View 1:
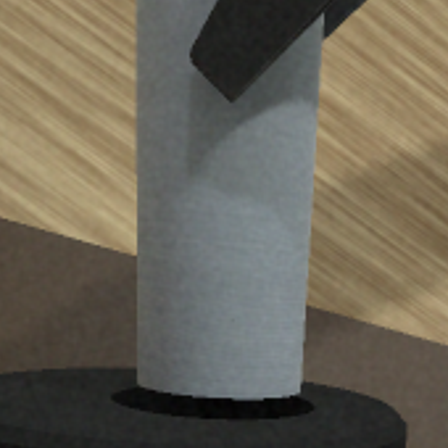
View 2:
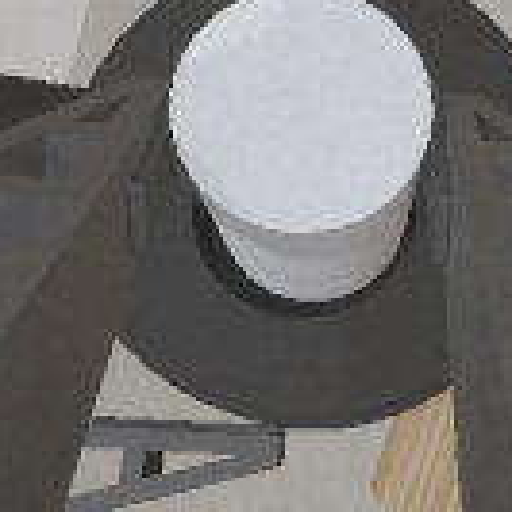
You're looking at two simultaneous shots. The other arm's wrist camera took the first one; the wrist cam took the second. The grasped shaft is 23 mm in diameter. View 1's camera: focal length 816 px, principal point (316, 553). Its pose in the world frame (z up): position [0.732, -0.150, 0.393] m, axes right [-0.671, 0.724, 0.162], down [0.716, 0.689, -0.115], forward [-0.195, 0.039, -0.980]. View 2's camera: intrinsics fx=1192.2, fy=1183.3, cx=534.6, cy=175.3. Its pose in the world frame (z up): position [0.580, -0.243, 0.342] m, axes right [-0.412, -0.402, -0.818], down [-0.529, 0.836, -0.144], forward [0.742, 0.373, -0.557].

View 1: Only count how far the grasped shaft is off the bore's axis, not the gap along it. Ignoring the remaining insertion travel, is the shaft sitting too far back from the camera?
Yes.
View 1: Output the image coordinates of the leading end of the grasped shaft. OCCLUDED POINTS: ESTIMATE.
(219, 385)
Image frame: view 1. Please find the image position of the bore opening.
(214, 400)
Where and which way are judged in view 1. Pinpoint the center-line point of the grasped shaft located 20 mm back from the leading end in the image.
(224, 234)
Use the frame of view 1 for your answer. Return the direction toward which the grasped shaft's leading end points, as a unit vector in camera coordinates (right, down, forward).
[-0.07, 0.94, 0.33]
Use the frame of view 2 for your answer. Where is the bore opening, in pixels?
(305, 208)
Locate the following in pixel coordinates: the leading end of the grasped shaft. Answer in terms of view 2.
(314, 211)
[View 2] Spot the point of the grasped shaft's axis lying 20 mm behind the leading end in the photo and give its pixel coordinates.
(310, 175)
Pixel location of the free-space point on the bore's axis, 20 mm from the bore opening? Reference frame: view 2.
(299, 172)
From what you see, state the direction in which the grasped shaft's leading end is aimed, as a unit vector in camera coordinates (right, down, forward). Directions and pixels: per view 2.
[-0.16, 0.23, 0.96]
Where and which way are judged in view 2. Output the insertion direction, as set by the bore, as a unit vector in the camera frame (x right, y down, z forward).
[-0.15, 0.23, 0.96]
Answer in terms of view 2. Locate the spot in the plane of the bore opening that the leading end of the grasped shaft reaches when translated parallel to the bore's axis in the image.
(315, 214)
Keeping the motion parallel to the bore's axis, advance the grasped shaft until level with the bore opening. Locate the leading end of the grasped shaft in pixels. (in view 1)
(219, 399)
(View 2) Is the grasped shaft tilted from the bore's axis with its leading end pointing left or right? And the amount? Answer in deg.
0 deg
